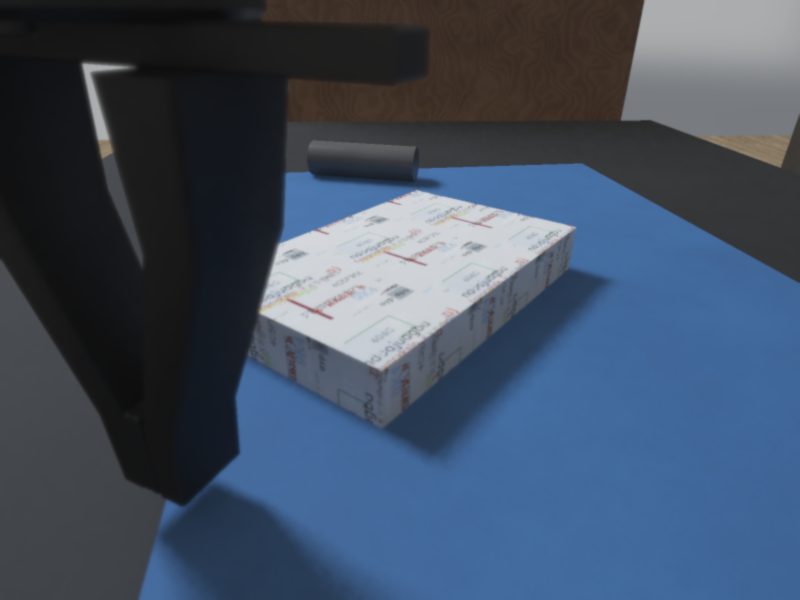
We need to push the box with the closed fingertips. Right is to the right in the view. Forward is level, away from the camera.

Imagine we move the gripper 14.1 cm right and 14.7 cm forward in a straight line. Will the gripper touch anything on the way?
Yes.
